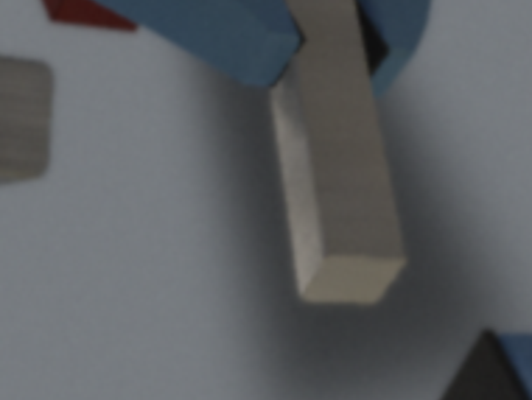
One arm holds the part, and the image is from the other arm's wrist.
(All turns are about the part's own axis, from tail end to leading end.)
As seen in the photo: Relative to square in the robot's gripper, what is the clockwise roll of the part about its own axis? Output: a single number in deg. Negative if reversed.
-18
